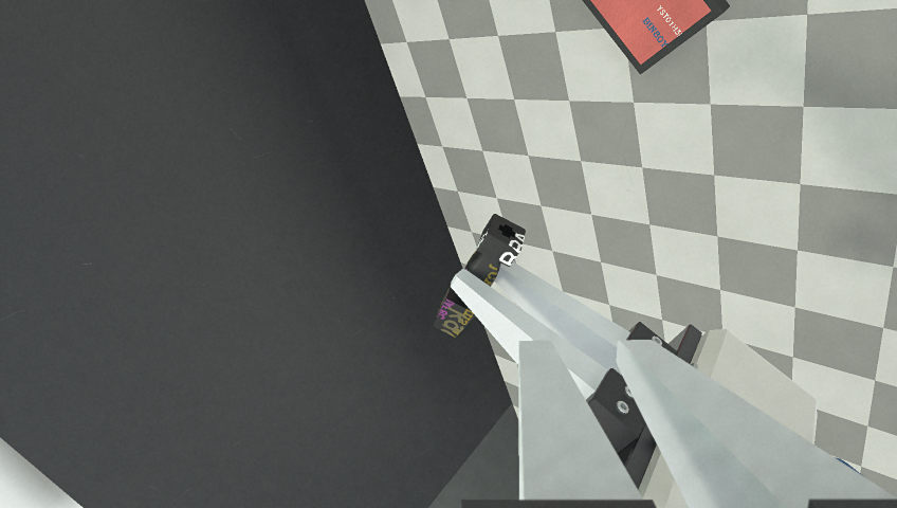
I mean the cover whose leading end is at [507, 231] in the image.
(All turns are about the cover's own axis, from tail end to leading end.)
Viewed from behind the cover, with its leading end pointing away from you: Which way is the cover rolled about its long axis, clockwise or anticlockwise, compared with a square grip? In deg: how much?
clockwise, 20°
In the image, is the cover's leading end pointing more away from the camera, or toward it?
toward
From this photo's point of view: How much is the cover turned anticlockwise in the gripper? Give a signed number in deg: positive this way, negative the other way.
20
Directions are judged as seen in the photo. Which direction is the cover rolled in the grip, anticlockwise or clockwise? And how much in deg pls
anticlockwise, 20°
